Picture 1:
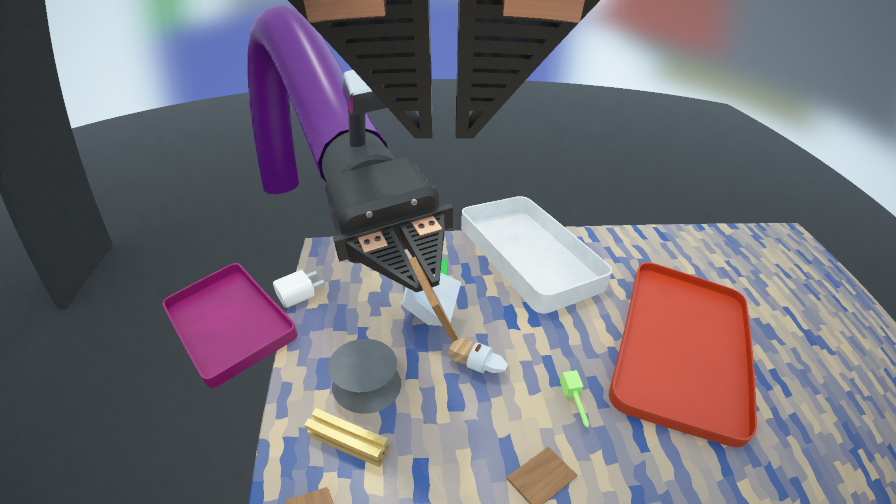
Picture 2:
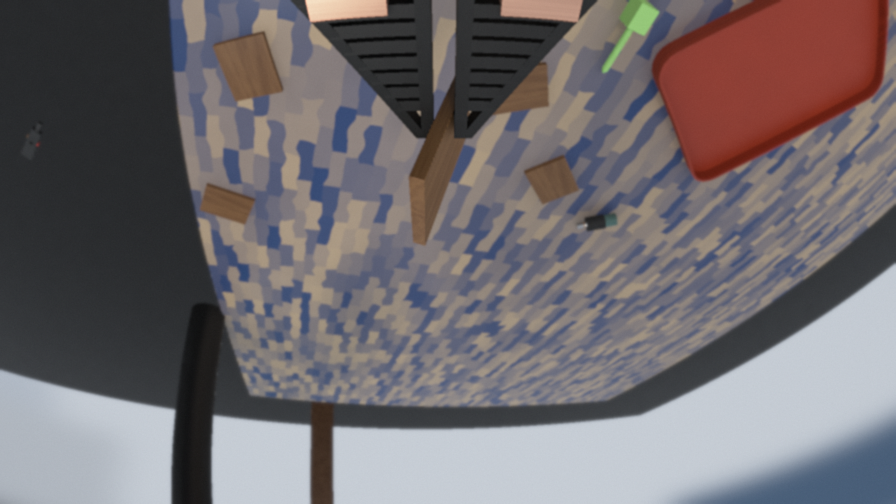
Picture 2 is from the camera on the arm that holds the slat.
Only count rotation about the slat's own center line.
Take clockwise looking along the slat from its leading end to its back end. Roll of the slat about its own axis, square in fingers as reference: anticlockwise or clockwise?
anticlockwise
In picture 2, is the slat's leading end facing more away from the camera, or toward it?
away
